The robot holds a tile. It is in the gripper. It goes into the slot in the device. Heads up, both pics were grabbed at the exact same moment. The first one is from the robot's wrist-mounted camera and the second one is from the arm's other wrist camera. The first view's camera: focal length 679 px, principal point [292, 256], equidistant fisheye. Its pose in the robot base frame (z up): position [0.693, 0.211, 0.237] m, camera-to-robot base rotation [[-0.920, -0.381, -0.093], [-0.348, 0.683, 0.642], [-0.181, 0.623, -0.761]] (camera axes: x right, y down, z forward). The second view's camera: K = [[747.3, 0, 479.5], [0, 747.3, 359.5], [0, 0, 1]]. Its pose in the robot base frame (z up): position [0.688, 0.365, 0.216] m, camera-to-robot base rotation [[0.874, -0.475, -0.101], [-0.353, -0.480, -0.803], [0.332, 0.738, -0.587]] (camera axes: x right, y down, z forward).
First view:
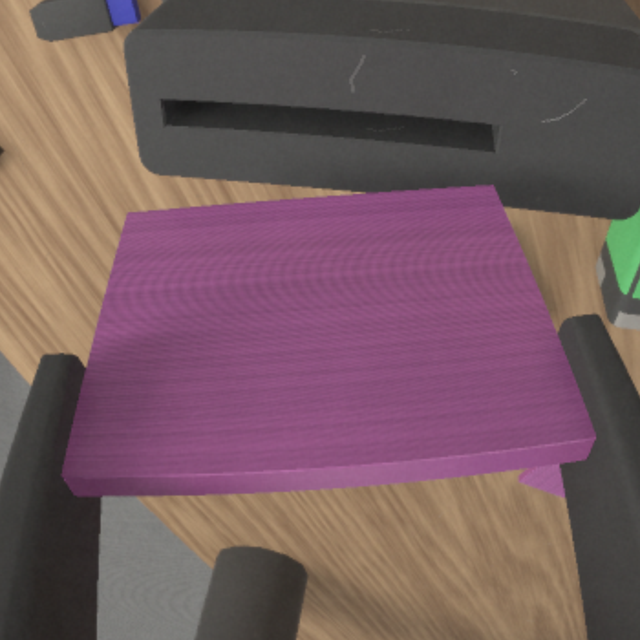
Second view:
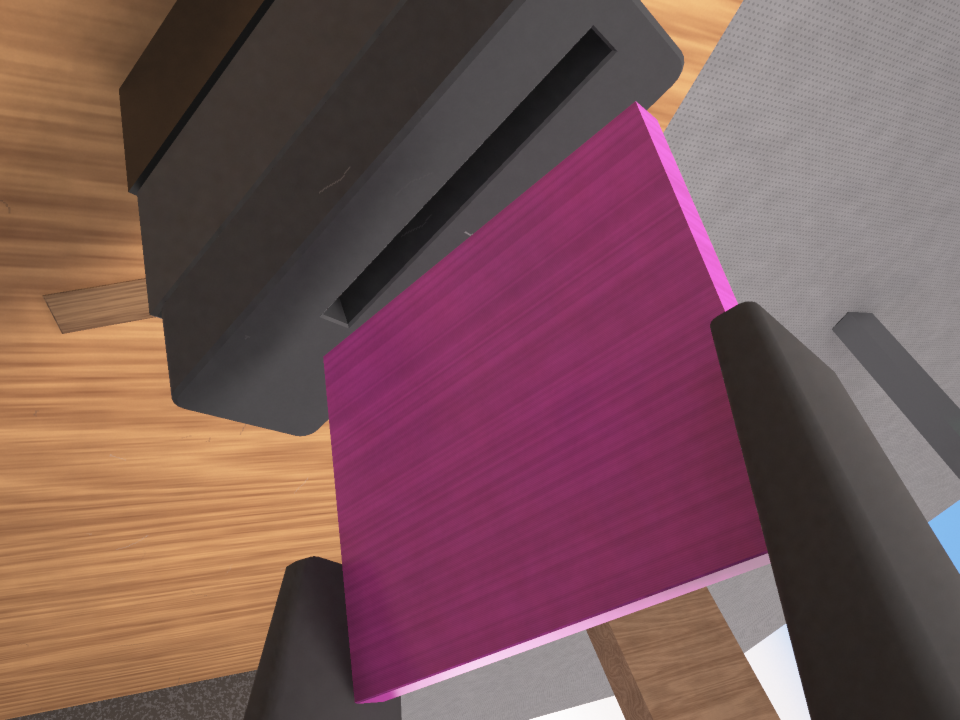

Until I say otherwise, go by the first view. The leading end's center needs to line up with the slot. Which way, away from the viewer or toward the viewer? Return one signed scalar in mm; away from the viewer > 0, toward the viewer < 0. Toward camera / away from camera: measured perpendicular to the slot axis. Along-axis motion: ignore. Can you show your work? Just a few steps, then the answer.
The first view: leading end at [311, 208], slot at [326, 123]
The second view: leading end at [465, 254], slot at [455, 195]
Let g be the gap along the axis, d the offset away from the first view's camera, and s the offset to the right in the first view
s ≈ 1.6 mm
In the first view it looks 15.4 mm out along the axis: 0.48 g + 0.87 d - 0.01 s = 15.4
In the second view it looks 8.4 mm out along the axis: 0.67 g - 0.73 d + 0.13 s = 8.4
Solving: g = 19.7 mm, d = 6.9 mm
So: -6.9

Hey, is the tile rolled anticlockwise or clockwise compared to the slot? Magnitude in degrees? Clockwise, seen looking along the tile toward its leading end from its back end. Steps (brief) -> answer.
Across its leading end, its midline runs from [130, 222] to [491, 195]
Matched to the slot, that would run from [128, 213] to [490, 204]
So it's rolled about 4° anticlockwise
So: Anticlockwise, 4°

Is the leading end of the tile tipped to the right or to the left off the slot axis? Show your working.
Leading end at [311, 208]
50 mm back along its center line: [327, 438]
If it were straight, that would be at [247, 432]
The difference has a component of 78.1 px to the right
At about 7.84 px/mm, that's 78.1 / 7.84 = 10.0 mm
Its back end leans asin(10.0 / 50) = 12° that way, so its leading end points to the left
So: Left

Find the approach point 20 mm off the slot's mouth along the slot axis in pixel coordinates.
[310, 176]

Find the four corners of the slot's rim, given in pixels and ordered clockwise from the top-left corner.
[162, 100], [500, 126], [495, 153], [165, 126]

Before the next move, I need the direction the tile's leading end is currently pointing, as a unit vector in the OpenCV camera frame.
[-0.02, -0.64, 0.77]

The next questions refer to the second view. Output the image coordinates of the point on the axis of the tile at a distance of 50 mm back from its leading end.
[538, 583]

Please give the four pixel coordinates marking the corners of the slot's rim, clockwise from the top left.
[592, 29], [613, 52], [348, 326], [323, 316]

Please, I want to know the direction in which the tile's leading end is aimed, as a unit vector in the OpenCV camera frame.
[-0.18, -0.85, 0.50]

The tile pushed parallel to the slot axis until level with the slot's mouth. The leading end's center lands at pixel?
[427, 177]

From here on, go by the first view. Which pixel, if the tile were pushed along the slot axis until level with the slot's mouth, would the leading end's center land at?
[326, 153]

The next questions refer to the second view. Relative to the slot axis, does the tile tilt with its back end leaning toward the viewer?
No

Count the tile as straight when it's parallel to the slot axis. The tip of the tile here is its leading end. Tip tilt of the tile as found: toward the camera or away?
As found, the tip is tilted 5° toward the camera.
